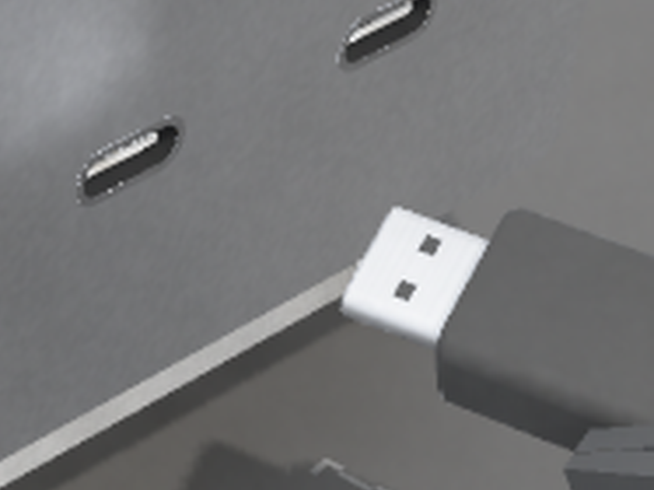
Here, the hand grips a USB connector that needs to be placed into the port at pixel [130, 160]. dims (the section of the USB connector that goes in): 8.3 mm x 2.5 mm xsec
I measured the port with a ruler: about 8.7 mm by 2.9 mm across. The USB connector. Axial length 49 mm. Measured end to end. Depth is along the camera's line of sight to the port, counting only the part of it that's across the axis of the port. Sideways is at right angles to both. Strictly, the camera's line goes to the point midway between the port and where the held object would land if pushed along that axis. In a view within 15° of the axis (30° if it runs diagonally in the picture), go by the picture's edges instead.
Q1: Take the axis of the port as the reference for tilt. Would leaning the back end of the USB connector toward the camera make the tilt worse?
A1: No
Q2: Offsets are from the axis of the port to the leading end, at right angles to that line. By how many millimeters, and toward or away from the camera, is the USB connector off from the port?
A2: 9 mm away from the camera.
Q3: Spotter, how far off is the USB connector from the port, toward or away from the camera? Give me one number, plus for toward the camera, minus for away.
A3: -9 mm
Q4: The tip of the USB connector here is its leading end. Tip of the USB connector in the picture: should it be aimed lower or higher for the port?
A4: higher
